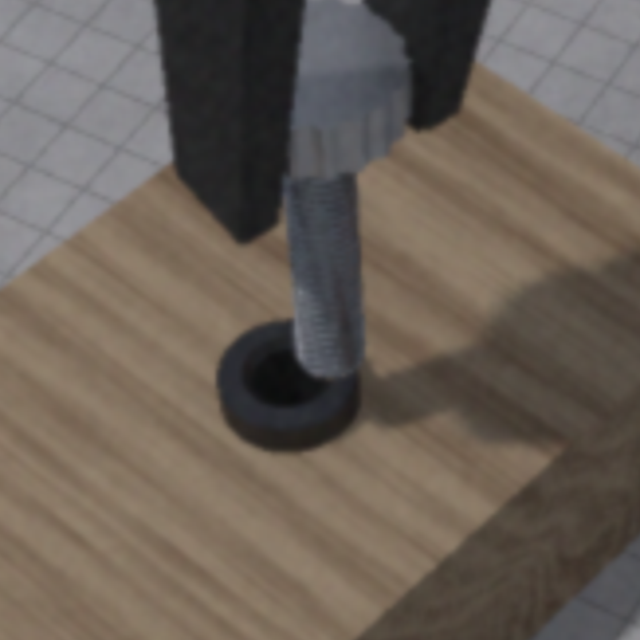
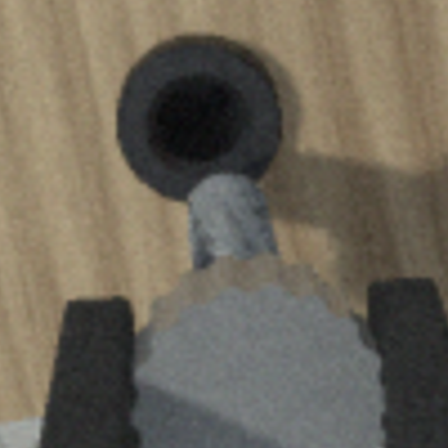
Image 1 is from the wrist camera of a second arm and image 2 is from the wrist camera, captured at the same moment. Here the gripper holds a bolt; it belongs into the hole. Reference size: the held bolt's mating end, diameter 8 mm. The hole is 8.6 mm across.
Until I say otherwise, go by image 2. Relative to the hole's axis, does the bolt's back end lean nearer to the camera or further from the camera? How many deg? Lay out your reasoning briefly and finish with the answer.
If it were straight, the bolt would be seen about 19° from end-on
It's seen about 19° from end-on
Its back end leans 19 - 19 = 0°
Answer: 0 deg
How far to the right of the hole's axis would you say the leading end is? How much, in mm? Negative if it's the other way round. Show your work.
Leading end at (227, 210), hole at (199, 126)
Gap along the axis ≈ 7.7 mm
Pushed straight in, it lands at (225, 185)
Its miss has a component of 22.1 px to the right
Scale that way ≈ 9.95 px/mm
Offset = 22.1 / 9.95 = 2.2 mm
Answer: 2.2
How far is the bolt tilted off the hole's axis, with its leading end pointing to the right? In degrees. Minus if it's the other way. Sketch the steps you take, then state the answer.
Leading end at (227, 210)
30 mm back along its center line: (246, 328)
If it were straight, that would be at (236, 329)
The difference has a component of 9.7 px to the right
At about 12.28 px/mm, that's 9.7 / 12.28 = 0.8 mm
Its back end leans asin(0.8 / 30) = 2° that way, so its leading end points to the left
Answer: -2
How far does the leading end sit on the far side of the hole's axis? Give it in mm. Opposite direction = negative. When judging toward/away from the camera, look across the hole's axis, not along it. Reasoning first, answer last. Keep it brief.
Image 2: leading end at (227, 210), hole at (199, 126)
Image 1: leading end at (331, 353), hole at (287, 371)
Let g be the gap along the axis, d the offset away from image 2's camera, and s the offset to the right in image 2
s ≈ 2.2 mm
In image 2 it looks 8.2 mm out along the axis: 0.28 g + 0.96 d - 0.02 s = 8.2
In image 1 it looks 1.5 mm out along the axis: 0.63 g - 0.66 d + 0.41 s = 1.5
Solving: g = 7.6 mm, d = 6.4 mm
Answer: 6.4
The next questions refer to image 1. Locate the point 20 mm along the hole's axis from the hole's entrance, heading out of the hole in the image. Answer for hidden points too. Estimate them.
(273, 259)
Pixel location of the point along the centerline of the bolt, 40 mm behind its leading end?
(314, 99)
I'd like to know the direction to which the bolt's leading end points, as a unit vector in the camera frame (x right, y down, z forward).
[-0.07, 0.58, 0.81]
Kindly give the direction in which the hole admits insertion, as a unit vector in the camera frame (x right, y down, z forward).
[-0.05, 0.56, 0.82]
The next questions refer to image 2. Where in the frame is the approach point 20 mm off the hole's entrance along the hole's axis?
(201, 188)
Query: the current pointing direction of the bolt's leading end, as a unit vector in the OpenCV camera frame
[0.02, -0.17, 0.99]
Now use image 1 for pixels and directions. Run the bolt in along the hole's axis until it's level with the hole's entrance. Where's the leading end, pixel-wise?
(336, 394)
